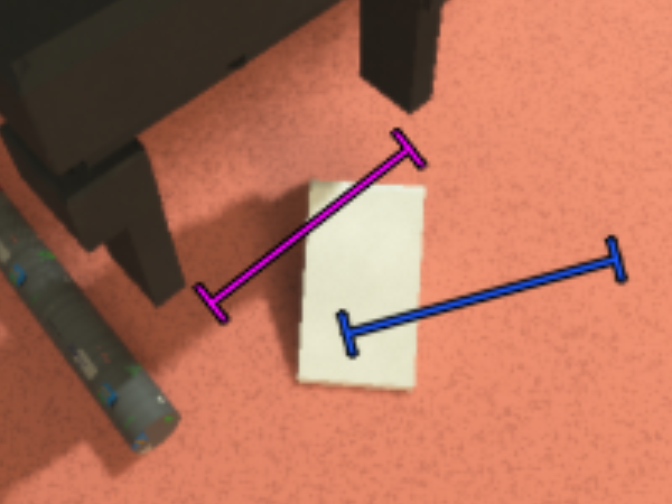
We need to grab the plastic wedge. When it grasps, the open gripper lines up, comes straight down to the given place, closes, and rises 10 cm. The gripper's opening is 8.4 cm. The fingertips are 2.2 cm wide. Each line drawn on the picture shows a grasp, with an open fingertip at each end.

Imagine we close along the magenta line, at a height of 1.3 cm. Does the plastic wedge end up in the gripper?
No
